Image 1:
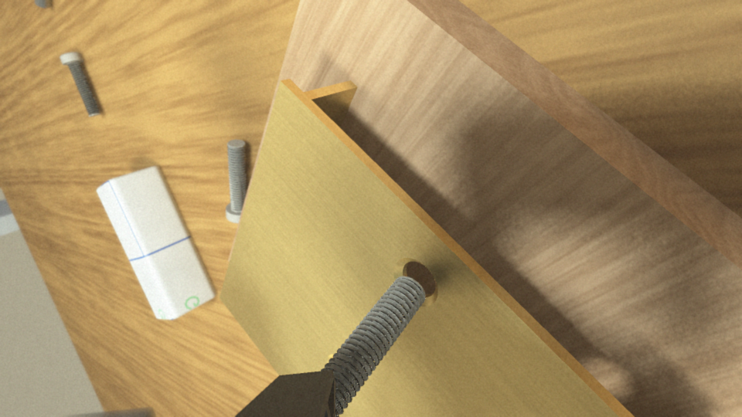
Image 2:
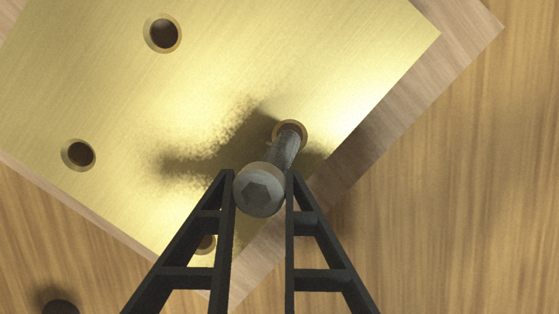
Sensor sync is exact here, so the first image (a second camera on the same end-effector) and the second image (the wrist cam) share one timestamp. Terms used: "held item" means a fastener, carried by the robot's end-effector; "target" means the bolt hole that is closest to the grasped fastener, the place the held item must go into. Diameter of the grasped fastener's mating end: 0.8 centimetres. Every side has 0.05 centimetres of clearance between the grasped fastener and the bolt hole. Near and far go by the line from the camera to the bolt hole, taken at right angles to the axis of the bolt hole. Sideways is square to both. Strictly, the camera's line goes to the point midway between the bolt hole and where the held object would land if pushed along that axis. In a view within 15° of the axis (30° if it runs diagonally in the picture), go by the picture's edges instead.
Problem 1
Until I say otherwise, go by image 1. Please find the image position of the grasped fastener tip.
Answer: (410, 289)

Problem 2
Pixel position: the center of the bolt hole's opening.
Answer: (415, 282)

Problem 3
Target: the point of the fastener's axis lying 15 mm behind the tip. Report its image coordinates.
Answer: (372, 338)

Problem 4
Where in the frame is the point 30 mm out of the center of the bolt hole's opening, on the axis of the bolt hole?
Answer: (318, 359)

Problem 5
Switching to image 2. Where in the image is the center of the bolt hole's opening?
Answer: (289, 136)

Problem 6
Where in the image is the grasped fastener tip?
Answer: (289, 140)

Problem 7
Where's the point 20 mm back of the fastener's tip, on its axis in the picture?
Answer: (275, 162)

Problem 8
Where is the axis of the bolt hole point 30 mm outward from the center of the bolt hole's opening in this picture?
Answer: (291, 165)

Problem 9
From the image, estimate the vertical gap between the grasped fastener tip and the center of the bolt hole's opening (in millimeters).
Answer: 3

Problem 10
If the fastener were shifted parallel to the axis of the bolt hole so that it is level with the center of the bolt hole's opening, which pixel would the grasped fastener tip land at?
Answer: (289, 138)

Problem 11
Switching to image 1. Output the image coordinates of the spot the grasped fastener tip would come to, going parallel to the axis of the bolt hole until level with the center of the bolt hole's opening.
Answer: (417, 283)

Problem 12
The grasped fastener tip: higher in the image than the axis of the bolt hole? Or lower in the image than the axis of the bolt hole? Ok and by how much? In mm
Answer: 1 mm lower

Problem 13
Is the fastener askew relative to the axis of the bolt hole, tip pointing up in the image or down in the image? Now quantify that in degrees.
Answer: 11 degrees up

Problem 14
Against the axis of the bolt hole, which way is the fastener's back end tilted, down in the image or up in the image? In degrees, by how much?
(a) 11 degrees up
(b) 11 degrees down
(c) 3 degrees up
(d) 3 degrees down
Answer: b
